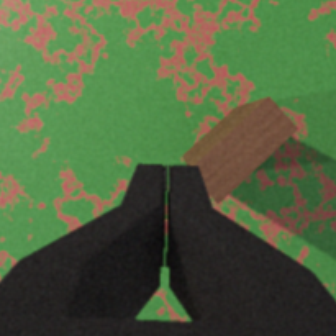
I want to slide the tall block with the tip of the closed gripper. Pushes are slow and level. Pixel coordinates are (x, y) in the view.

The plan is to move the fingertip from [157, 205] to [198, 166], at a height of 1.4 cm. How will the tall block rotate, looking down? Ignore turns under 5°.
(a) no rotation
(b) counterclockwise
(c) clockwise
a
